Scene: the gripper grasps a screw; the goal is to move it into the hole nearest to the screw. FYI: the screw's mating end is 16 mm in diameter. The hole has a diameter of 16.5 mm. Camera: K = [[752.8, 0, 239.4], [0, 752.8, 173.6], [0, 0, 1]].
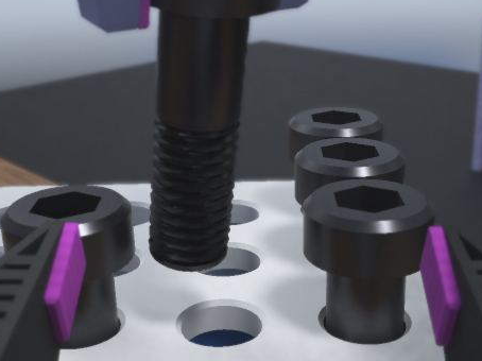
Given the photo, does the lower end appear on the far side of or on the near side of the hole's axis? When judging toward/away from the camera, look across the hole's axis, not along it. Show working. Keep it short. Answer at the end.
Lower end at [188, 250], hole at [221, 321]
Gap along the axis ≈ 15.0 mm
Pushed straight in, it lands at [191, 317]
Its miss has a component of 6.3 px to the far side
Scale that way ≈ 2.54 px/mm
Offset = 6.3 / 2.54 = 2.5 mm
Answer: Far side

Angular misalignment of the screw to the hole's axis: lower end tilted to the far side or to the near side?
Far side
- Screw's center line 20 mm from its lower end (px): [194, 161]
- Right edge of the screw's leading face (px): [224, 251]
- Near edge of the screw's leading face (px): [187, 272]
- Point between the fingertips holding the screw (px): [202, 15]
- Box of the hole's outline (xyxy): [180, 301, 261, 343]
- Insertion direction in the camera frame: [0.03, 0.94, 0.34]
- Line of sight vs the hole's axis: 59°
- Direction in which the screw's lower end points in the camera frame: [-0.09, 0.88, 0.47]
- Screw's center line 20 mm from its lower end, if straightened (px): [182, 154]
